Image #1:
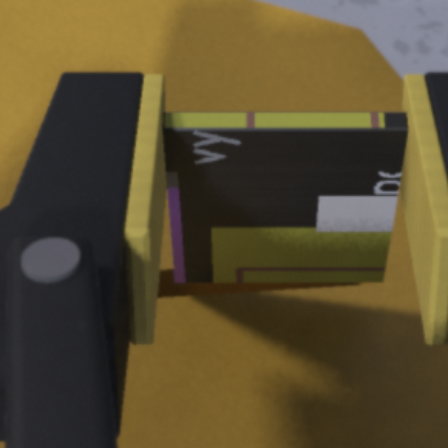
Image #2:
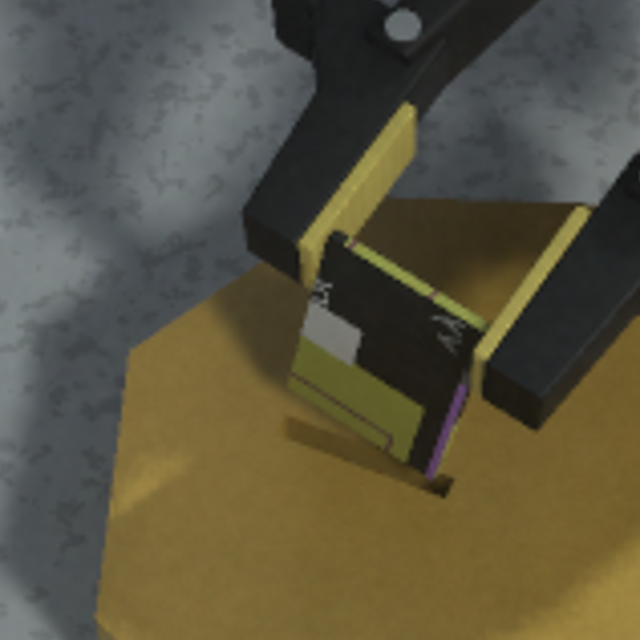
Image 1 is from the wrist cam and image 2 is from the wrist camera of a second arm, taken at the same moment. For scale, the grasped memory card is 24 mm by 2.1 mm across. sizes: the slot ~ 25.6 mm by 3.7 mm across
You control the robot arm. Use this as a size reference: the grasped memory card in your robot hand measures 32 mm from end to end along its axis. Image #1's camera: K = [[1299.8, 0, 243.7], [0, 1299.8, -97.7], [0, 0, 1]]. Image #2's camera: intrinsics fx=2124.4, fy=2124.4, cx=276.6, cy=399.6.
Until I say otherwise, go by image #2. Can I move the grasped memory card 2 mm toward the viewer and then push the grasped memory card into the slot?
Not yet. Swing the grasped memory card's rear end 10° to the left, pivoting on its leading end. Roll it 9° anticlockwise, as seen from its rear end. Then make that move, and guide it straight in.
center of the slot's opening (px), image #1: (263, 277)
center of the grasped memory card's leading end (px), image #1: (278, 274)
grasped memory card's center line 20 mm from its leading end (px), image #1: (282, 184)
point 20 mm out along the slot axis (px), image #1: (292, 177)
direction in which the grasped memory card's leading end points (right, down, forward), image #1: [0.00, 0.68, 0.73]
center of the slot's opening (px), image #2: (364, 456)
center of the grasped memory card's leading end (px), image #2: (363, 429)
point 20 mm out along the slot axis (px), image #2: (367, 365)
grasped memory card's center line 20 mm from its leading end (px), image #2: (391, 339)
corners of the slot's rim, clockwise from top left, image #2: (285, 414), (455, 478), (444, 498), (274, 434)
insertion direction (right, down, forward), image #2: [0.01, 0.61, 0.79]
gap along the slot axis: 3 mm
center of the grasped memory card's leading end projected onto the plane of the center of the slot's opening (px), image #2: (362, 444)
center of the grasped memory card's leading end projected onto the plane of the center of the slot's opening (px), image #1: (274, 290)
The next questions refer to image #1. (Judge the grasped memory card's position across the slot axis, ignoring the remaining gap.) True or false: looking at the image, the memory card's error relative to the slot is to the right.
True
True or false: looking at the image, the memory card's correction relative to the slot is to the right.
False
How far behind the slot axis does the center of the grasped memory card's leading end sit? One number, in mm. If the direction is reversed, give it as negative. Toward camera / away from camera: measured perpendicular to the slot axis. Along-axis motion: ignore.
-1
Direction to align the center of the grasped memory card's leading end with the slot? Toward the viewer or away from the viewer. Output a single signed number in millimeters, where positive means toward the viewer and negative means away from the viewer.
-1
